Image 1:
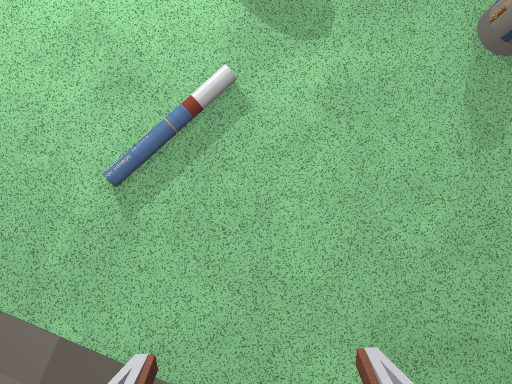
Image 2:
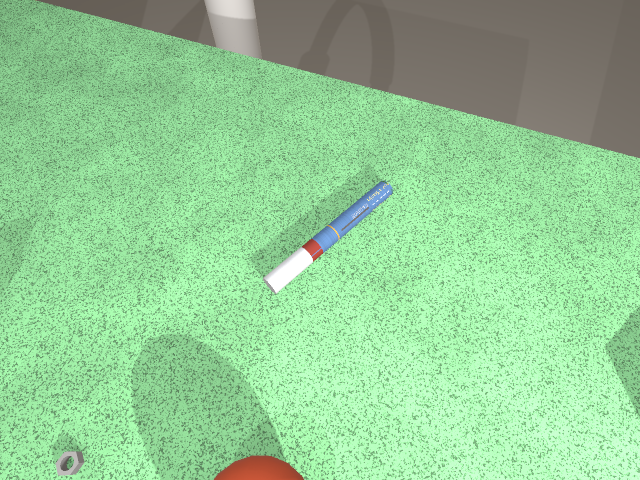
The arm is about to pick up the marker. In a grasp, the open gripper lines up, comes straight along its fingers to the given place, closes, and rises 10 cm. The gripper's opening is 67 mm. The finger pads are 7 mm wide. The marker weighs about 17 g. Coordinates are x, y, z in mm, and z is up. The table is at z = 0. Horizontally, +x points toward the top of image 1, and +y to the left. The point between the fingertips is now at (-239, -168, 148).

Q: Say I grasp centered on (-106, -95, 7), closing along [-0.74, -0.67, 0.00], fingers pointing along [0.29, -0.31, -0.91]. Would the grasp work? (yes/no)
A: yes
